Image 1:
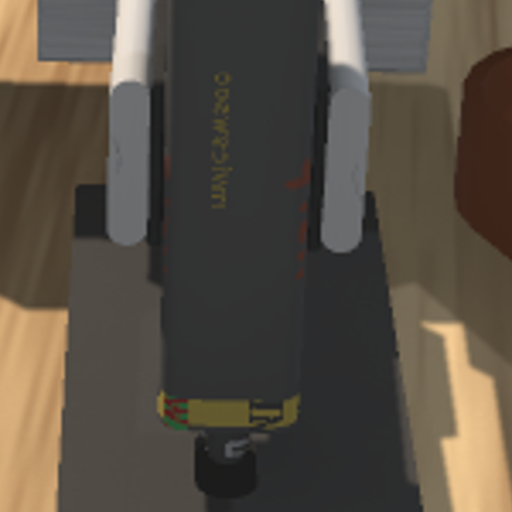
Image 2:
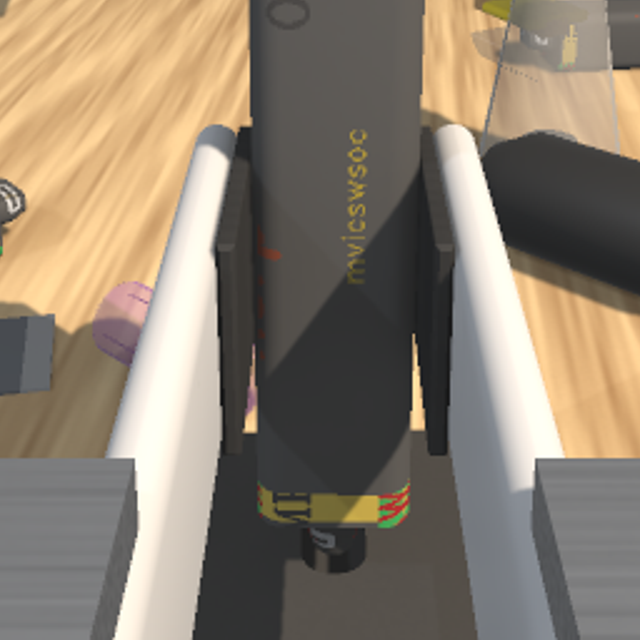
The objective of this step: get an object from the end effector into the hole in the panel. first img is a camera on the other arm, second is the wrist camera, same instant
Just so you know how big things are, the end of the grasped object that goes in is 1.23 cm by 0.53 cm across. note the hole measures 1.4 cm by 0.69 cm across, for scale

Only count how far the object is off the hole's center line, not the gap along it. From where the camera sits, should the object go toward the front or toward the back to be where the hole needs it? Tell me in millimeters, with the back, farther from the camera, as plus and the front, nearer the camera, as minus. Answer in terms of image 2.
+2 mm
